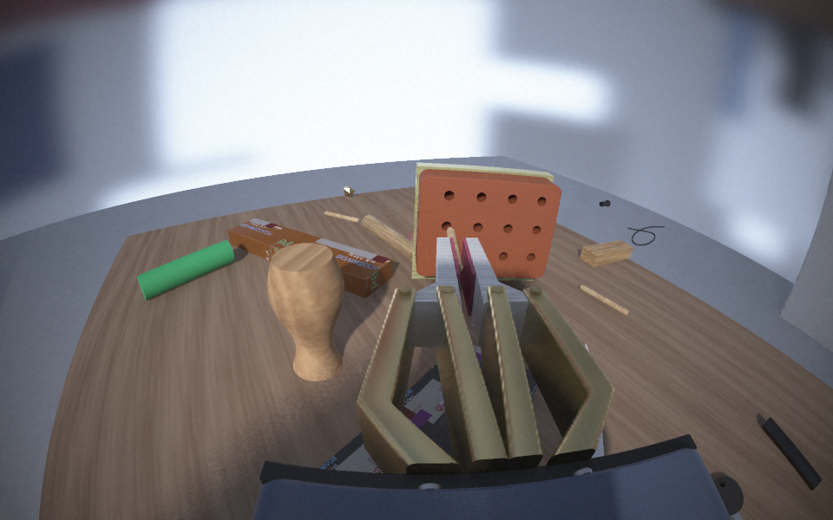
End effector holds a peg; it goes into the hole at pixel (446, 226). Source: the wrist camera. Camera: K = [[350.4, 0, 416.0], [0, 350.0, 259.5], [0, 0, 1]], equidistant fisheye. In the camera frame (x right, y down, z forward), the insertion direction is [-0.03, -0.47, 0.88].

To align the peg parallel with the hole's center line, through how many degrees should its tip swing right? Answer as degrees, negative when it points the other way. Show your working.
Tip at (450, 229)
10 mm back along its center line: (451, 236)
If it were straight, that would be at (452, 236)
The difference has a component of 0.6 px left
At about 1.73 px/mm, that's 0.6 / 1.73 = 0.3 mm
Its rear end leans asin(0.3 / 10) = 2° that way, so its tip points right
Answer: -2

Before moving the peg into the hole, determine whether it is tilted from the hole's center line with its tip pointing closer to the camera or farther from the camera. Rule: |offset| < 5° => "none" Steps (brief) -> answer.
If it were straight, the peg would be seen about 24° from end-on
It's seen about 23° from end-on
Its rear end leans 24 - 23 = 1° closer to the camera, so its tip points farther from the camera
Answer: none

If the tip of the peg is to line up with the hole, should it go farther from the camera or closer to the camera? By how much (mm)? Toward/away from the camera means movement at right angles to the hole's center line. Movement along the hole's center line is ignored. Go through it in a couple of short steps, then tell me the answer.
Tip at (450, 229), hole at (446, 226)
Gap along the axis ≈ 25.6 mm
Pushed straight in, it lands at (445, 214)
Its miss has a component of 11.2 px closer to the camera
Scale that way ≈ 1.37 px/mm
Offset = 11.2 / 1.37 = 8.2 mm
Answer: 8.2 mm farther

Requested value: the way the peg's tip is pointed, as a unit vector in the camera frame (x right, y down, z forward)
[0.00, -0.47, 0.88]

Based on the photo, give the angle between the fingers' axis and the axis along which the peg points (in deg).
0

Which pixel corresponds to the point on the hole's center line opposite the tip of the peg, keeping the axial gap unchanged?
(451, 241)
